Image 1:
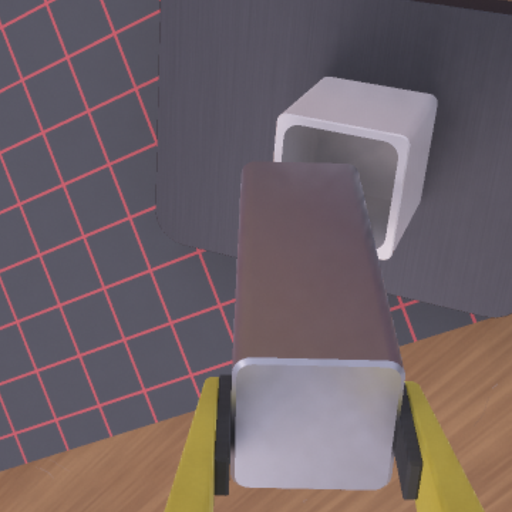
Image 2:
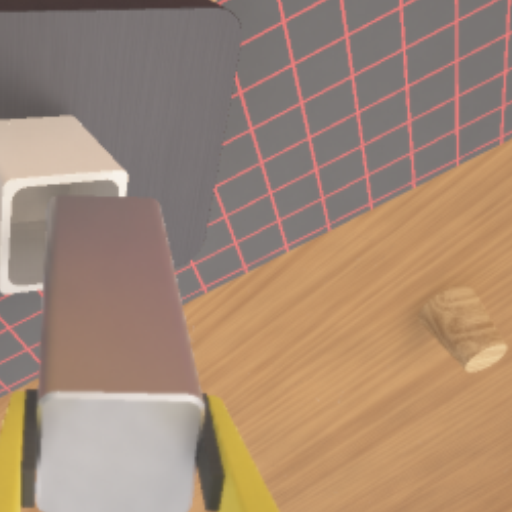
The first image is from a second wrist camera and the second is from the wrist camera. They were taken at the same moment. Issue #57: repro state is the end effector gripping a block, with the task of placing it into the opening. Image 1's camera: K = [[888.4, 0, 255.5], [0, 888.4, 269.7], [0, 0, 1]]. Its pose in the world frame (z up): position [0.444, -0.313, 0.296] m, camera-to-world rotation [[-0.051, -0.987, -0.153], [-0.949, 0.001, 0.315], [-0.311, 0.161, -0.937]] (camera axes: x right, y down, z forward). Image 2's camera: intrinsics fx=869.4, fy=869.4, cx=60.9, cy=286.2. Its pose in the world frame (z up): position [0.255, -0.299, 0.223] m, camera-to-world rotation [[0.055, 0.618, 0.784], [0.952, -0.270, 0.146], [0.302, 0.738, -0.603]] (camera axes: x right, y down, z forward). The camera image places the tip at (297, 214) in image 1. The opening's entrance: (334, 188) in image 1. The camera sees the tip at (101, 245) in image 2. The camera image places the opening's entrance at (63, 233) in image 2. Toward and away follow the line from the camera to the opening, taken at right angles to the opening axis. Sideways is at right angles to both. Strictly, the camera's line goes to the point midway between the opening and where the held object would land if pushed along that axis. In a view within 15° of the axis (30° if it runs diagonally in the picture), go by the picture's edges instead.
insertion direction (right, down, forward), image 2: [-0.34, -0.52, 0.78]
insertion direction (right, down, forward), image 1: [0.35, -0.42, 0.84]
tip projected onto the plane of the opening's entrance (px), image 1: (313, 195)
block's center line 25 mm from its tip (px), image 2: (105, 295)
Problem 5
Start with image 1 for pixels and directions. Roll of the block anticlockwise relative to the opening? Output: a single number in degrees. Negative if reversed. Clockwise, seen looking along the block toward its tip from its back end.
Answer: +2
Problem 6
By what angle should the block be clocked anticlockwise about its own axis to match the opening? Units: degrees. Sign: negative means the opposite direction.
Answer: -2
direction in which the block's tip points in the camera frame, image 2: [0.01, -0.50, 0.86]
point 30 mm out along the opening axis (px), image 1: (299, 233)
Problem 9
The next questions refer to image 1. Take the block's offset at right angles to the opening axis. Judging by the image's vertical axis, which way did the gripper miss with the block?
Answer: Down
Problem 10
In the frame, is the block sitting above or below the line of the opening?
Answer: Below
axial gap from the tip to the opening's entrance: 13.4 mm
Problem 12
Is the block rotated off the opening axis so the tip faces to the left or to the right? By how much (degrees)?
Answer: left, 20°
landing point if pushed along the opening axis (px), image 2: (83, 221)
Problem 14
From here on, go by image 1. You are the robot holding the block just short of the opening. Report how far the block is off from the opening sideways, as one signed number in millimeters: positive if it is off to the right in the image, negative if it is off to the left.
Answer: -5.7 mm
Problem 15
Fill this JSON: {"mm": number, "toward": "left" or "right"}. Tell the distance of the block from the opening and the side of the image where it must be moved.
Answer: {"mm": 5.7, "toward": "right"}
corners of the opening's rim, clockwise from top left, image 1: (284, 122), (400, 144), (383, 252), (275, 228)
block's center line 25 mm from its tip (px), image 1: (301, 264)
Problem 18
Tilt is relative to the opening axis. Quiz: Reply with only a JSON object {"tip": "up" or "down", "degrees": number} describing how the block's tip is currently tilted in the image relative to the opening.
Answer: {"tip": "up", "degrees": 3}
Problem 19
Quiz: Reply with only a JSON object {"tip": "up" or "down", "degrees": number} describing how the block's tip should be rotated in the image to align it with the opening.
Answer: {"tip": "down", "degrees": 3}
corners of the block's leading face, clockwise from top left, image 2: (50, 196), (158, 199), (150, 292), (48, 289)
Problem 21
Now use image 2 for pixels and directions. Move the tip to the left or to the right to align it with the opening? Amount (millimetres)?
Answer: left, 6.2 mm
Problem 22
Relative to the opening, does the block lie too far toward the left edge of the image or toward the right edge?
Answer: It lies too far toward the right edge.
